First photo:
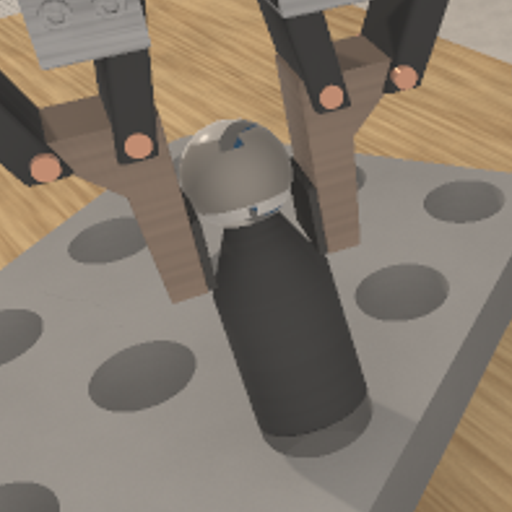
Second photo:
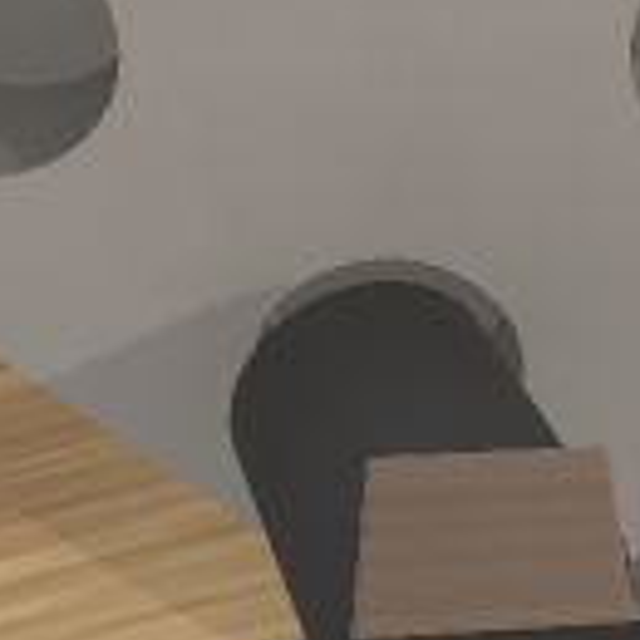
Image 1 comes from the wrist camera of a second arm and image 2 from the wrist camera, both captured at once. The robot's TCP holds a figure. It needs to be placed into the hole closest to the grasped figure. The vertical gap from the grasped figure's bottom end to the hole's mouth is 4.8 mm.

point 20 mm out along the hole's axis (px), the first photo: (302, 348)
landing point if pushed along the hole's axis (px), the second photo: (368, 367)
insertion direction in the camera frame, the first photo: [0.05, 0.84, 0.55]
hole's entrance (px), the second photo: (390, 371)
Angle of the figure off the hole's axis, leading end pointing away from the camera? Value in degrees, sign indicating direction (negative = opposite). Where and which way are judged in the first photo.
-18
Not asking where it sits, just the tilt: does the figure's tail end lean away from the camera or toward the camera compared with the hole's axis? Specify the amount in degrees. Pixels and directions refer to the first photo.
away, 18°
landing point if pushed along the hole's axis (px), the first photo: (317, 421)
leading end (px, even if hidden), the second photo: (365, 397)
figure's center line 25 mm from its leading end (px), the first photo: (280, 305)
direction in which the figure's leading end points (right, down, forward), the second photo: [-0.44, -0.43, 0.79]
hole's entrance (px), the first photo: (316, 415)
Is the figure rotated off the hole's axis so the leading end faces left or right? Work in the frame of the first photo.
right
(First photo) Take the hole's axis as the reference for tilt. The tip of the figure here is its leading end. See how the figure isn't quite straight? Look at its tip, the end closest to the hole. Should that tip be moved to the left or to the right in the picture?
Left
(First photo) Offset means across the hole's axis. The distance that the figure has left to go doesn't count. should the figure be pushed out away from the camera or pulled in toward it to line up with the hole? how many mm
pushed out away from the camera, 2.1 mm
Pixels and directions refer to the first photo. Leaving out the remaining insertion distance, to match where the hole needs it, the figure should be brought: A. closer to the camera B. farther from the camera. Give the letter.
B
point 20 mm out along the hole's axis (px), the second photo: (382, 511)
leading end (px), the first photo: (313, 406)
